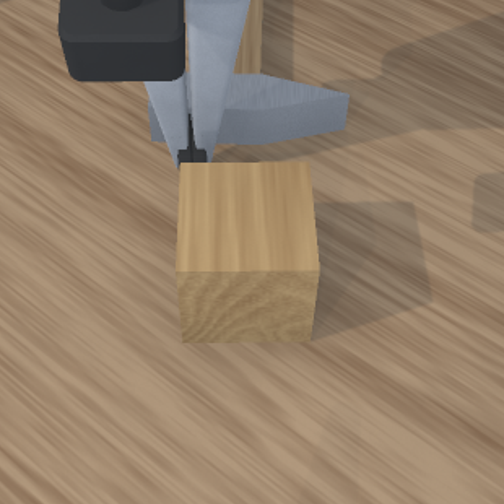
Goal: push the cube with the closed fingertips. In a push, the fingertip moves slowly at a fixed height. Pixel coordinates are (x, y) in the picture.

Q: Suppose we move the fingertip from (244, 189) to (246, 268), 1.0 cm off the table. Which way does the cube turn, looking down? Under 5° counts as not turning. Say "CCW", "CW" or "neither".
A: neither

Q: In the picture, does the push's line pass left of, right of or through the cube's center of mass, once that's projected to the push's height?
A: Through it

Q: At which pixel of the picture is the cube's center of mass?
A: (245, 252)
